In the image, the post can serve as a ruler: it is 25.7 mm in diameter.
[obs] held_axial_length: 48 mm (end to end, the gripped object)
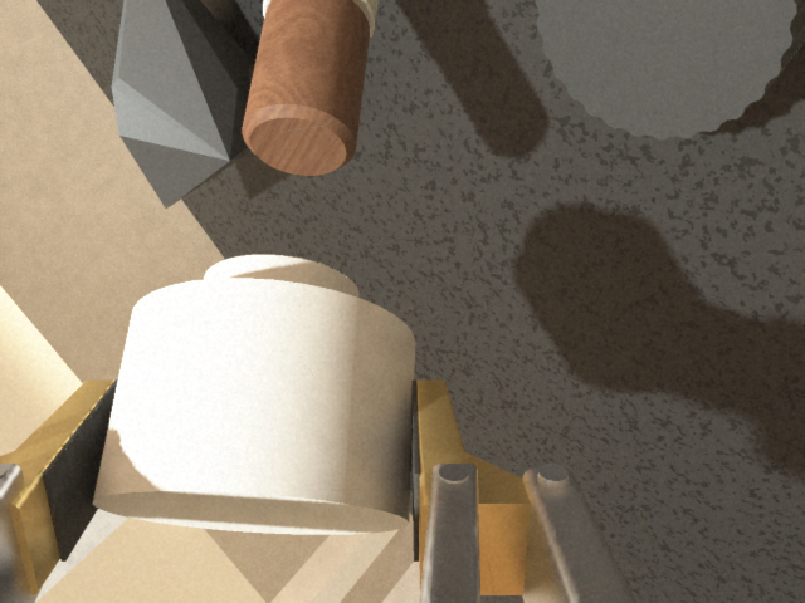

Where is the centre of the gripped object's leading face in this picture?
(282, 289)

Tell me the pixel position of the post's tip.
(298, 148)

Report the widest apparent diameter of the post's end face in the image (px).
98 px

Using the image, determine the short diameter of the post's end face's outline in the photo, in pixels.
55 px

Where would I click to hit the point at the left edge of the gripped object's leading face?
(204, 279)

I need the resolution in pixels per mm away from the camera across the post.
2.6

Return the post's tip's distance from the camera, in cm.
16.8 cm

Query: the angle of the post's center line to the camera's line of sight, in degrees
55°

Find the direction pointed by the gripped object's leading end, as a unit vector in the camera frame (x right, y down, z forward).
[0.04, -0.91, 0.40]

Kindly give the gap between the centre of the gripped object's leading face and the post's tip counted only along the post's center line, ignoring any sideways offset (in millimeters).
32 mm

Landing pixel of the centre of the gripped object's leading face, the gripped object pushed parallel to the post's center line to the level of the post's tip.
(302, 165)

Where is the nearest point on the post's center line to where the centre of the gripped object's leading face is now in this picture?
(277, 275)

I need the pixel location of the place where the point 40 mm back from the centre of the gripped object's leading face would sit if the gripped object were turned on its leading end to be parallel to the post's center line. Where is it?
(253, 476)

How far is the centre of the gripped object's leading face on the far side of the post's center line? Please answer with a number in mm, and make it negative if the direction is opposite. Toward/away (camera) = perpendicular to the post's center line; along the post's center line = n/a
+6

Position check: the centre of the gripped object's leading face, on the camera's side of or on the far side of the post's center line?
far side

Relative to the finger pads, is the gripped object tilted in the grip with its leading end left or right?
right

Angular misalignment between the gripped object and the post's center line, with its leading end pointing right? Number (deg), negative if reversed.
-2
